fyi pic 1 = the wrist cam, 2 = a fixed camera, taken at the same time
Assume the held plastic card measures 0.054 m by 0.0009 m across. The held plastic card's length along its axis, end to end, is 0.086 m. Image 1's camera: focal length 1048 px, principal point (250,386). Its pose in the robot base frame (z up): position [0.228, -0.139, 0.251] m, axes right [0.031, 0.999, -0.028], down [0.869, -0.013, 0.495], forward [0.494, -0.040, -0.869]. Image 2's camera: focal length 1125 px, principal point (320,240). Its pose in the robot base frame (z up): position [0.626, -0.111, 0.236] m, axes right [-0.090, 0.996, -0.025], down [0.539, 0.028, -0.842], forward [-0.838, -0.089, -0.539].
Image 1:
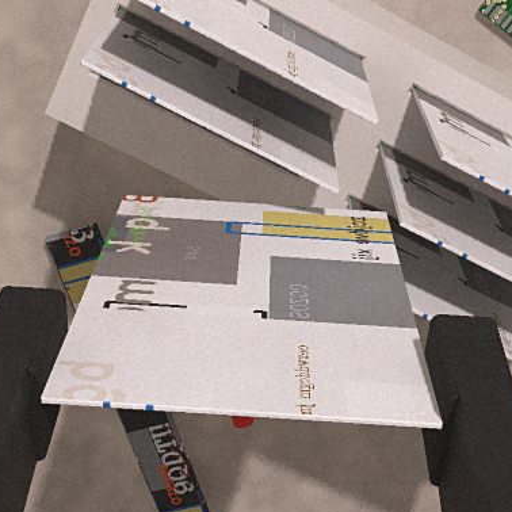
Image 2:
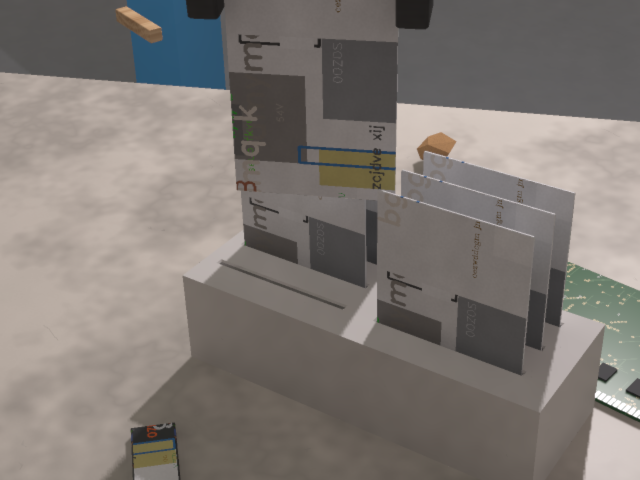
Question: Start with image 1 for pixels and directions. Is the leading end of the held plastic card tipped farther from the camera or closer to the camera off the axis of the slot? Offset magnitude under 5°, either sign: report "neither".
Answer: neither
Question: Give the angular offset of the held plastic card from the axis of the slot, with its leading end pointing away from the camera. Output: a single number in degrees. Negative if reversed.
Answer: +1
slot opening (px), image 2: (280,283)
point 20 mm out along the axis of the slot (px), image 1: (191,148)
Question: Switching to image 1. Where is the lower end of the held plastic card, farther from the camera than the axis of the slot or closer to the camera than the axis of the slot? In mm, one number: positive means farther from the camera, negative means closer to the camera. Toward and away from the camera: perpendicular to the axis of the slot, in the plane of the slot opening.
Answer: +3
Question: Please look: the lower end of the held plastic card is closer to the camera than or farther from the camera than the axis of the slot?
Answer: farther
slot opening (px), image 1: (198,123)
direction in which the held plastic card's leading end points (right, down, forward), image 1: [0.02, -0.48, 0.88]
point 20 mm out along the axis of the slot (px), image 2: (277,236)
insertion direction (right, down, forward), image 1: [0.03, -0.49, 0.87]
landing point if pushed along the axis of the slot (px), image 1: (259,146)
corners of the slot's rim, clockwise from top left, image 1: (96,68), (298,170), (295,176), (93,74)
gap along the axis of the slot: 41 mm
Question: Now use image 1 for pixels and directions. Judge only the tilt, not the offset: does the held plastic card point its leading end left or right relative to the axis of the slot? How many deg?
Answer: 0°
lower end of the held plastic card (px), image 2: (315,195)
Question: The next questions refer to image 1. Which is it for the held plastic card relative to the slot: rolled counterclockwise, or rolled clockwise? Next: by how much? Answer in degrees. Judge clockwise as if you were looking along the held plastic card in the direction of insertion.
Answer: counterclockwise, 23°
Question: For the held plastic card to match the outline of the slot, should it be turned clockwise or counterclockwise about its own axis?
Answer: clockwise
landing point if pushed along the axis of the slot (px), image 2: (318,294)
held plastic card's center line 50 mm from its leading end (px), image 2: (311,56)
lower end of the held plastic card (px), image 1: (255,205)
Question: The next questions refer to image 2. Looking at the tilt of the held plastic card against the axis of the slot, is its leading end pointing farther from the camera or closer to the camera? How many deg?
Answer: closer, 1°
